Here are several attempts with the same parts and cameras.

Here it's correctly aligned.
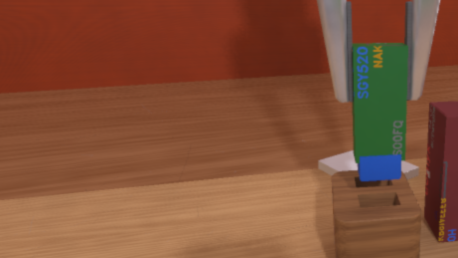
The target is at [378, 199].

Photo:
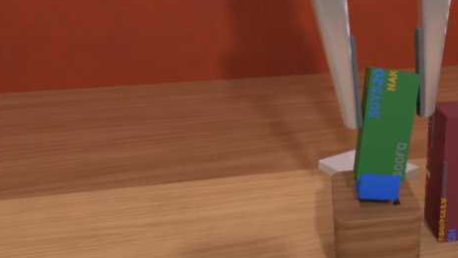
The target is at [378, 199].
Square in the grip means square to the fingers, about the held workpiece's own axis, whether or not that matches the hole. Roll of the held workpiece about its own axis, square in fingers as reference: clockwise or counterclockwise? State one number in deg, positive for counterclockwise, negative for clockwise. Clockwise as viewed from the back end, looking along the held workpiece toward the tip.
-4
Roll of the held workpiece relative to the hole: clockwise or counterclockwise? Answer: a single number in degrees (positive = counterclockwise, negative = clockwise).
4
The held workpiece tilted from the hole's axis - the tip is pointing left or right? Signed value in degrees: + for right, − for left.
-8
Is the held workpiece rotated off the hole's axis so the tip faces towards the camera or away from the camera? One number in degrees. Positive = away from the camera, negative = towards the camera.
-7
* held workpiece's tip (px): [375, 194]
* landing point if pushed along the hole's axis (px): [375, 198]

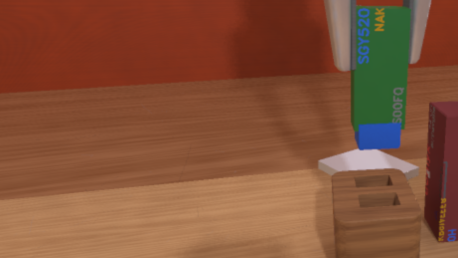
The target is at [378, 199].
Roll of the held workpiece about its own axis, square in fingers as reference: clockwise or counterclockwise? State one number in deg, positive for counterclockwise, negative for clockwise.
-21
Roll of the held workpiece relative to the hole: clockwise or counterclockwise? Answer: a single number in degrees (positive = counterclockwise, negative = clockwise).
3
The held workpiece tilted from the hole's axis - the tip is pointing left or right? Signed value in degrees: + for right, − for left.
-1
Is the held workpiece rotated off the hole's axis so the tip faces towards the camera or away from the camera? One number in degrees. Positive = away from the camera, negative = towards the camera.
3
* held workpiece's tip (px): [376, 143]
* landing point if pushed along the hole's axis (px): [376, 198]

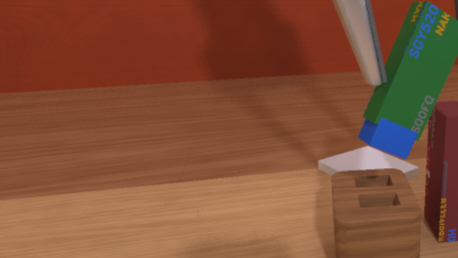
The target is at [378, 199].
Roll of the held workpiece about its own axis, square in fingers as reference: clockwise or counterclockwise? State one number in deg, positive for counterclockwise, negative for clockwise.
2
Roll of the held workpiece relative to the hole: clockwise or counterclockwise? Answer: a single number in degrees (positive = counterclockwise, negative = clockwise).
16
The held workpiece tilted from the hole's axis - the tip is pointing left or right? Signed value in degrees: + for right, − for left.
-24
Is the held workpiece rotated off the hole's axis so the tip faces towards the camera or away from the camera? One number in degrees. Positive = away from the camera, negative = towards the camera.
-15
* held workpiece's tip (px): [381, 148]
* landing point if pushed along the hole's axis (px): [381, 215]

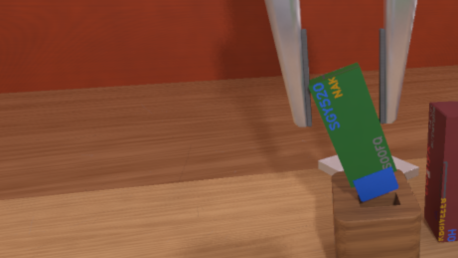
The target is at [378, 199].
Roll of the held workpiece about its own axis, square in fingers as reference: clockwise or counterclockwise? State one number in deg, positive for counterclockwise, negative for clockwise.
0
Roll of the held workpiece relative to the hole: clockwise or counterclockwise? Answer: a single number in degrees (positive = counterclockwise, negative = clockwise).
0
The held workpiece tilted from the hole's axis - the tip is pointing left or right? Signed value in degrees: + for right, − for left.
19
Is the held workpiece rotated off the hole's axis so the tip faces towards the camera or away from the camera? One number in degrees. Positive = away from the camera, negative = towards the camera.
4
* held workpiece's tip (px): [378, 189]
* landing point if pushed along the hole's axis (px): [378, 197]

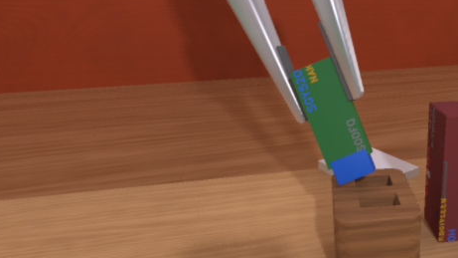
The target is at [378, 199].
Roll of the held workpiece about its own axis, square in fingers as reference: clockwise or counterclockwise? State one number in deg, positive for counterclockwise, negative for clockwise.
22
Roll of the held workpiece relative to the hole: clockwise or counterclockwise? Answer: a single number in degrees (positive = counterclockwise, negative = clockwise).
-8
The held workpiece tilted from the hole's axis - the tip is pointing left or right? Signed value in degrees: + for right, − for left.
21
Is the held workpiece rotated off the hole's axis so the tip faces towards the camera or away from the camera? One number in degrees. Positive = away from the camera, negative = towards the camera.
-19
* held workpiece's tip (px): [358, 177]
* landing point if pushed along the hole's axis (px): [358, 188]

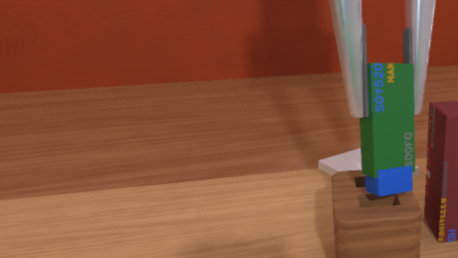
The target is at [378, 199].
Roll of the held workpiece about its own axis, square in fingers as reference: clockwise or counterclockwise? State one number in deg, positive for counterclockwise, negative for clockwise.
0
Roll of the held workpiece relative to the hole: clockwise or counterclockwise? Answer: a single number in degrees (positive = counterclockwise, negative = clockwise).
23
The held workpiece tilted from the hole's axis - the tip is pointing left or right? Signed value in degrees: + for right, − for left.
2
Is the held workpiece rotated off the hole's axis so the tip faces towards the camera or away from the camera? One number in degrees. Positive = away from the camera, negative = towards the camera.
-13
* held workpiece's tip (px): [389, 191]
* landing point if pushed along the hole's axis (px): [389, 199]

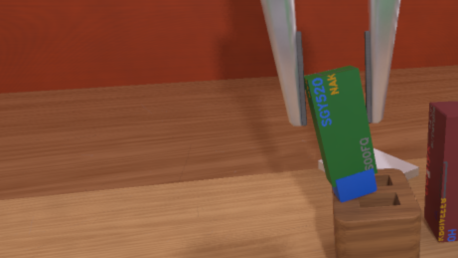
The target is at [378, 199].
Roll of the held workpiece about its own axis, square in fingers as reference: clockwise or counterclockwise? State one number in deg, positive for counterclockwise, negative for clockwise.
13
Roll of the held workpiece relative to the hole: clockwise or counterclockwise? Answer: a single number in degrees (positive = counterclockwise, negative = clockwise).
14
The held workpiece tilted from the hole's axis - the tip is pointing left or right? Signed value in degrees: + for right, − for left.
9
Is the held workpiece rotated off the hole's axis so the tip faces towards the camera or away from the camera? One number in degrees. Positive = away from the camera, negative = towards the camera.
1
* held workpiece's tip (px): [355, 191]
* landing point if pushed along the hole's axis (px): [355, 195]
